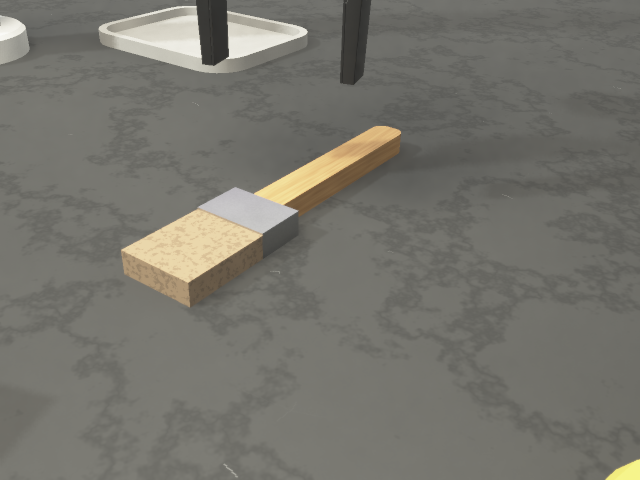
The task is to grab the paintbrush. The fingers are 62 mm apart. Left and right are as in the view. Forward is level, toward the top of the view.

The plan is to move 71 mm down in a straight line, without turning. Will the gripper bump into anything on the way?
Yes
